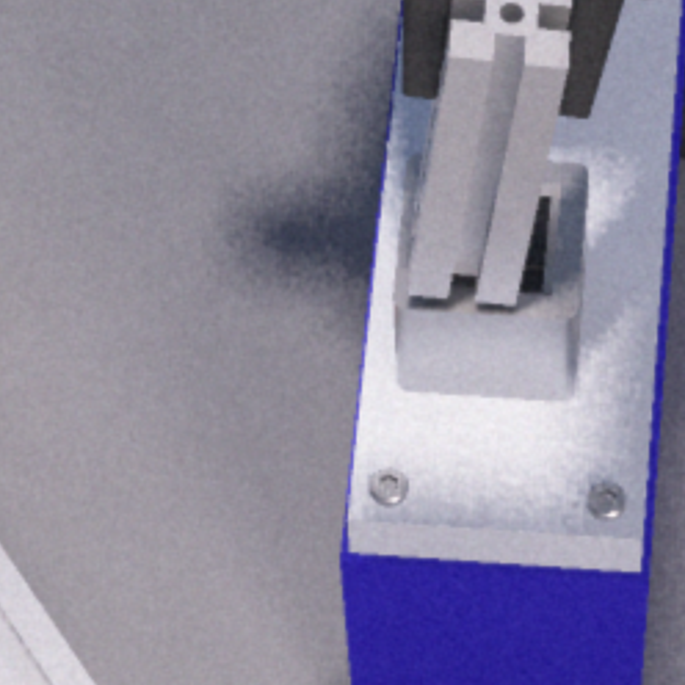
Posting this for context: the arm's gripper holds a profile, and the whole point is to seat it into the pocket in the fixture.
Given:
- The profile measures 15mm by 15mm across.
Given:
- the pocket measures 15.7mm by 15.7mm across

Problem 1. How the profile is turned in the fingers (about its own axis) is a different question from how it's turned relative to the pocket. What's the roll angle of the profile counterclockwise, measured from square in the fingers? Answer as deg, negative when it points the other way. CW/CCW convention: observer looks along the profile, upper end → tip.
2
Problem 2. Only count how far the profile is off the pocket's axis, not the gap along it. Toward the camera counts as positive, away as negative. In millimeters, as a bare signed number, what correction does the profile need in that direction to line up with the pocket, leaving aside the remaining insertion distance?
-5.0
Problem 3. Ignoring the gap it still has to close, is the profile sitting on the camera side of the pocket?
Yes
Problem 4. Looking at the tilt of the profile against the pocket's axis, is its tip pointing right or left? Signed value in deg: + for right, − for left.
-7
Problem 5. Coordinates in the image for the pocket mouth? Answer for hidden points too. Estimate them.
(491, 235)
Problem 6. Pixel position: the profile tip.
(464, 254)
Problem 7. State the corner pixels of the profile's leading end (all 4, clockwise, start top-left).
(414, 203), (520, 214), (514, 305), (407, 294)
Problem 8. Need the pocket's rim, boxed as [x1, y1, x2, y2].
[431, 184, 551, 286]
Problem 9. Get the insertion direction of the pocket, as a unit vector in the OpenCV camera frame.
[0.03, 0.42, 0.91]
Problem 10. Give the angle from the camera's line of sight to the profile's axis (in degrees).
33
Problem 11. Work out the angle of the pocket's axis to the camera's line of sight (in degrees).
32
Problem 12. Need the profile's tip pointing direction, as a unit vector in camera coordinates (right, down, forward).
[-0.09, 0.42, 0.91]
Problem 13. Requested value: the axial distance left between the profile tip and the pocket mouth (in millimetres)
3.1
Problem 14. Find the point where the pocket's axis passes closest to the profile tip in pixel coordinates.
(491, 223)
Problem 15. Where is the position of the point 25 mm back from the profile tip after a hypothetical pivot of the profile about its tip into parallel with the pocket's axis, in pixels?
(462, 154)
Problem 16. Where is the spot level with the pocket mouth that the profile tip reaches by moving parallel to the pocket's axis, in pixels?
(464, 265)
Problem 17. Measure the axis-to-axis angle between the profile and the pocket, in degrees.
7
